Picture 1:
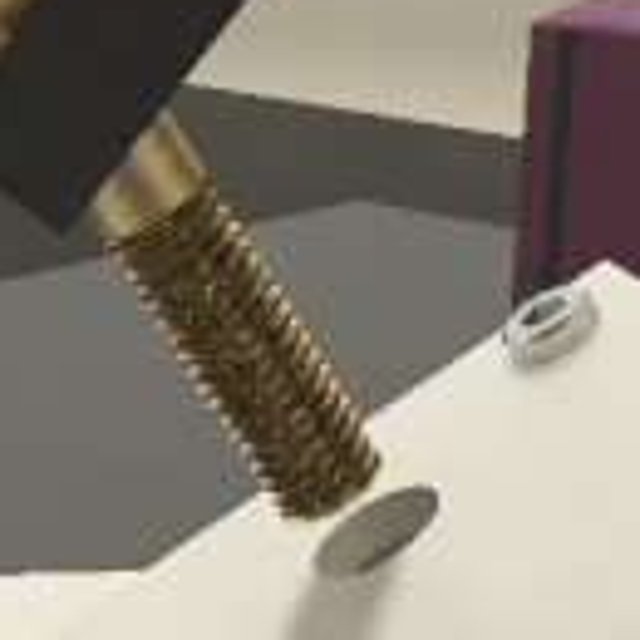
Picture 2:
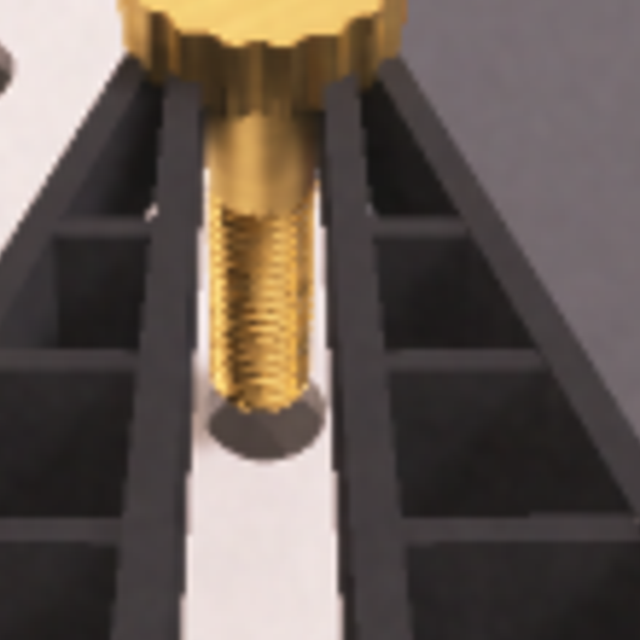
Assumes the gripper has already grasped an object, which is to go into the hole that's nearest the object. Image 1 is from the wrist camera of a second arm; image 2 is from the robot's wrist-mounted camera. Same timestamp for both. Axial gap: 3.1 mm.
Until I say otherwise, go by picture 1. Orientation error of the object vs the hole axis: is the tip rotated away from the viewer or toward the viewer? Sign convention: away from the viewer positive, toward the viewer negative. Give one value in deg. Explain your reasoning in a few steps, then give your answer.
If it were straight, the object would be seen about 67° from end-on
It's seen about 68° from end-on
Its tail end leans 68 - 67 = 1° away from the viewer, so its tip points toward the viewer
Answer: -1
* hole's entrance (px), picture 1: (375, 531)
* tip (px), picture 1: (334, 490)
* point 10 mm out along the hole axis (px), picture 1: (273, 371)
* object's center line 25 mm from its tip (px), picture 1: (67, 69)
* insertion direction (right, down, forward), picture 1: [0.50, 0.81, 0.31]
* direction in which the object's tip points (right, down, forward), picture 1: [0.50, 0.81, 0.31]
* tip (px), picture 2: (260, 373)
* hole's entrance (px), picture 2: (265, 411)
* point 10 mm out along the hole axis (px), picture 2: (265, 305)
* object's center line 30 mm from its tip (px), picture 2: (262, 7)
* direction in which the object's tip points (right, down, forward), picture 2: [0.00, 0.69, 0.72]
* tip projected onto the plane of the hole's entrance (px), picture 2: (260, 404)
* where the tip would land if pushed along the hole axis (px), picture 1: (364, 538)
